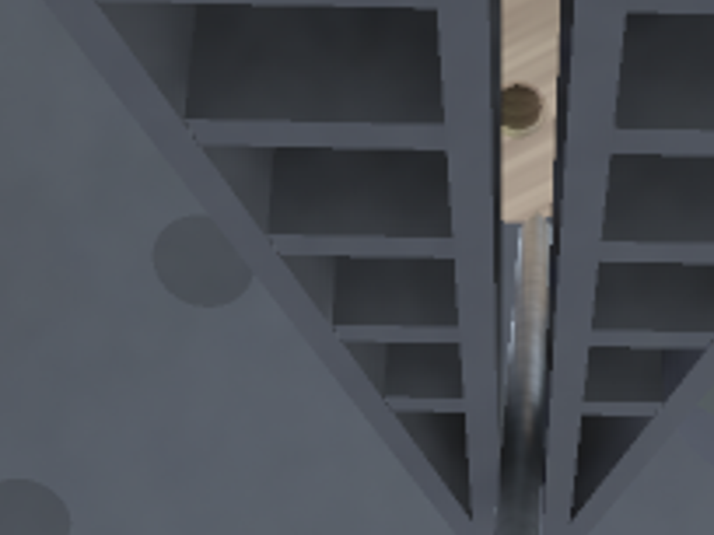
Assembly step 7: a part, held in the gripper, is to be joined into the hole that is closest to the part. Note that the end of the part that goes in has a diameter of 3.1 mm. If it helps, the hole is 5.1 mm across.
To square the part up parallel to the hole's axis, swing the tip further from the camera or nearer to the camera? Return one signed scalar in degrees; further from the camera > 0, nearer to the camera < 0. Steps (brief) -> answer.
Tip at (537, 214)
50 mm back along its center line: (519, 497)
If it were straight, that would be at (530, 500)
The difference has a component of 2.3 px nearer to the camera
At about 11.92 px/mm, that's 2.3 / 11.92 = 0.2 mm
Its tail end leans asin(0.2 / 50) = 0° that way
Answer: 0

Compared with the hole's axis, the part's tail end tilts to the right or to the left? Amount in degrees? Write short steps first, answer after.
Tip at (537, 214)
50 mm back along its center line: (519, 497)
If it were straight, that would be at (530, 500)
The difference has a component of 11.0 px to the left
At about 14.18 px/mm, that's 11.0 / 14.18 = 0.8 mm
Its tail end leans asin(0.8 / 50) = 1° that way, so its tip points to the right
Answer: 1° left
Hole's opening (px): (517, 109)
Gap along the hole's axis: 27.7 mm
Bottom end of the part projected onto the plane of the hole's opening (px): (540, 109)
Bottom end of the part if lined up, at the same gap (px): (512, 213)
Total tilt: 1°
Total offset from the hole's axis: 2.4 mm
